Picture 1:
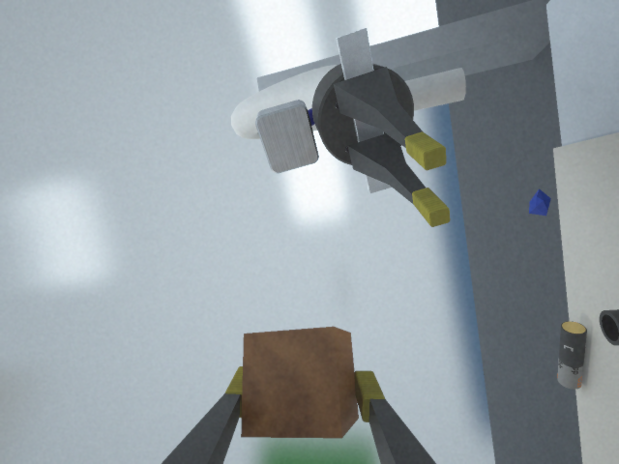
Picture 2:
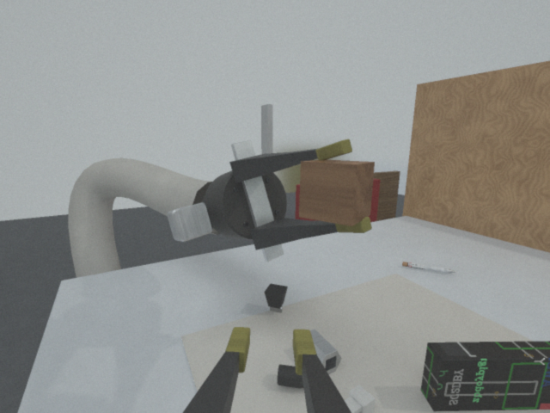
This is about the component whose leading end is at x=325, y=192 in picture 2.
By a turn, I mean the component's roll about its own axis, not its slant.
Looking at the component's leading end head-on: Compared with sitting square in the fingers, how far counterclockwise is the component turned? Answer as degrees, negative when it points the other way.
-17
